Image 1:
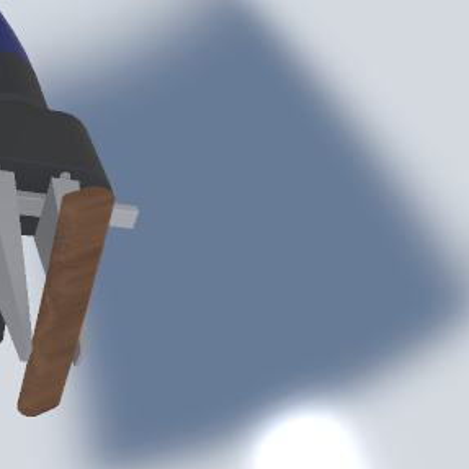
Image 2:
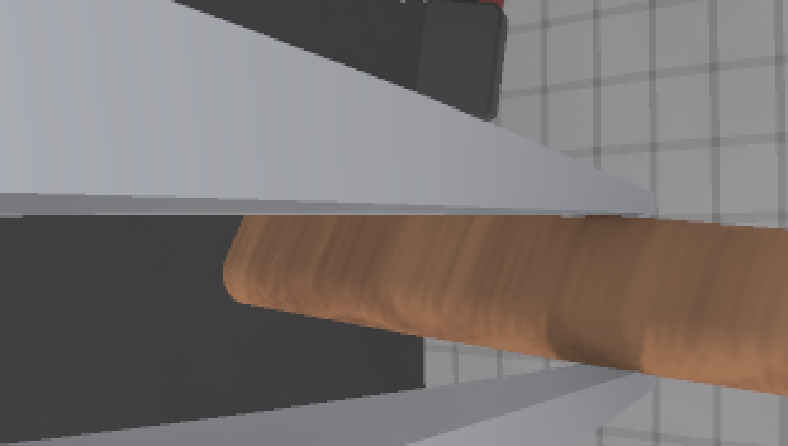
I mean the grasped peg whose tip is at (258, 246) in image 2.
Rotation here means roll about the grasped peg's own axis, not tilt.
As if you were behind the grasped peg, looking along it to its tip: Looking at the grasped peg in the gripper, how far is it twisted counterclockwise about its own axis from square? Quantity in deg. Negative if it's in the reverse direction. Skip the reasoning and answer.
-28
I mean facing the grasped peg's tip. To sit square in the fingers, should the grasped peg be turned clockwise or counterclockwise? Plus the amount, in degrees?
Clockwise, 28 degrees
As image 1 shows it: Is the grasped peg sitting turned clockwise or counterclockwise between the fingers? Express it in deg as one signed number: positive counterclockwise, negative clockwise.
+28
